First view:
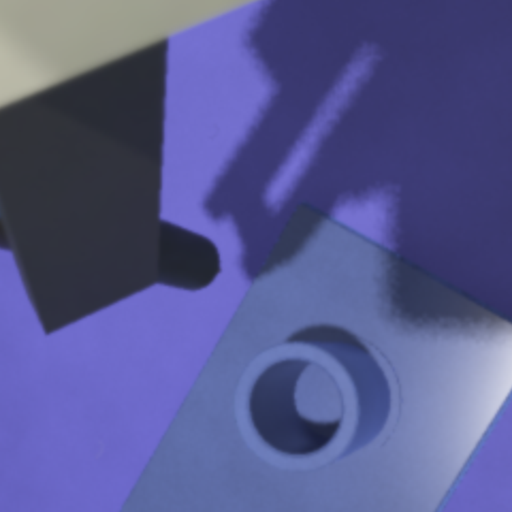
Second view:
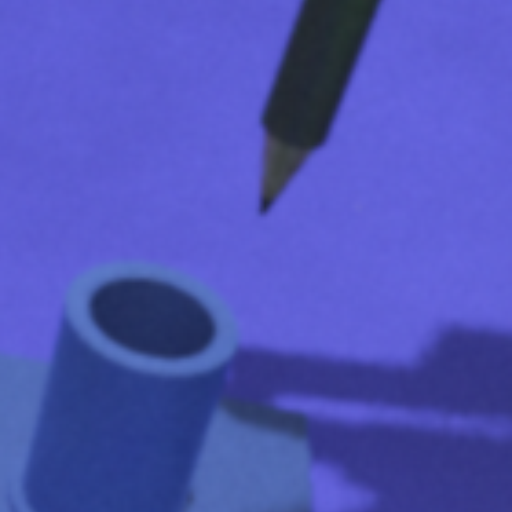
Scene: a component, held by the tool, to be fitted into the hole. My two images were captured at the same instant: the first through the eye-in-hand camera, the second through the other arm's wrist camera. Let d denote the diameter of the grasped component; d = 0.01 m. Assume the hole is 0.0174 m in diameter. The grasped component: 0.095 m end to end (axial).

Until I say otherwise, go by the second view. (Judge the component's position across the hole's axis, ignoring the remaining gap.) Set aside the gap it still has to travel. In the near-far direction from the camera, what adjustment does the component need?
Move it nearer the camera.

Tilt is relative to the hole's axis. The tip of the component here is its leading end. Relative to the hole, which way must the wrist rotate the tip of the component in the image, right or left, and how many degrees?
Right, 2 degrees

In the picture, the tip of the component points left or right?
left

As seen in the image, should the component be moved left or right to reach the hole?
Left

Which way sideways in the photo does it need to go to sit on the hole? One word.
left
